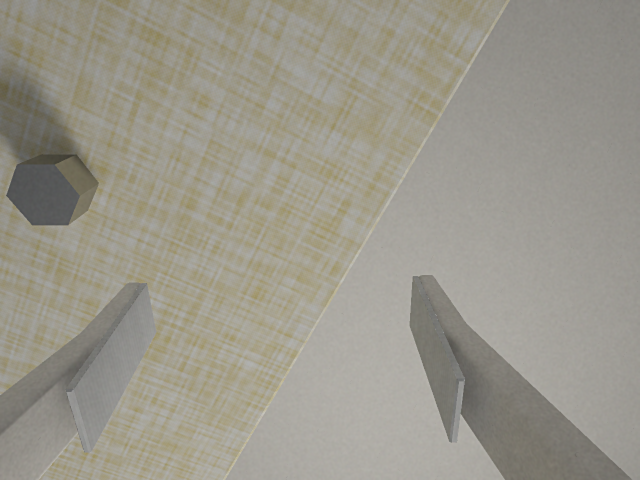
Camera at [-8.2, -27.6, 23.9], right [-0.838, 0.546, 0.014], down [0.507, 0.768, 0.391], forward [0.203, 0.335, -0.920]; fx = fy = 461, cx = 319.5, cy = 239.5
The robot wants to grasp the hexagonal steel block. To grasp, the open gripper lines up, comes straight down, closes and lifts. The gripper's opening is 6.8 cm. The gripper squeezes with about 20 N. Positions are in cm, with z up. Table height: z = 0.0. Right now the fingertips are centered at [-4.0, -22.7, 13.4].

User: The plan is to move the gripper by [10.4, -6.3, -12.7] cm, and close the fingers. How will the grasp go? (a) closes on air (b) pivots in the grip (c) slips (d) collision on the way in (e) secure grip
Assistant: e
